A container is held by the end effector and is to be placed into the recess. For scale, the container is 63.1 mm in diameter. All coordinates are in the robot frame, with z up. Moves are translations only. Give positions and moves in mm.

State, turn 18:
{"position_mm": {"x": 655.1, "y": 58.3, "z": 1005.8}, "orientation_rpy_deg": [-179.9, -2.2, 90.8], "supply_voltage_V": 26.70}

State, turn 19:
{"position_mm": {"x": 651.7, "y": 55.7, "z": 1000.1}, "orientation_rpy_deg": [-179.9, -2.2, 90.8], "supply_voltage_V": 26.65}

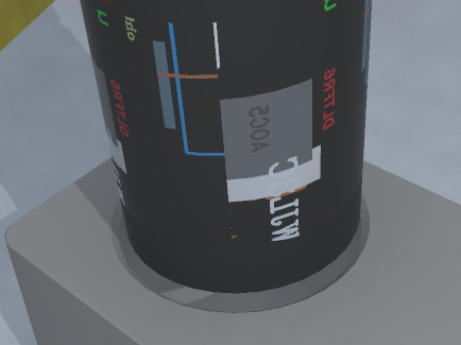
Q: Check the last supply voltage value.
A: 26.65 V
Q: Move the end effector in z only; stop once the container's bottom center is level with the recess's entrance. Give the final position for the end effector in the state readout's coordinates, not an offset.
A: {"x": 651.7, "y": 55.7, "z": 998.8}
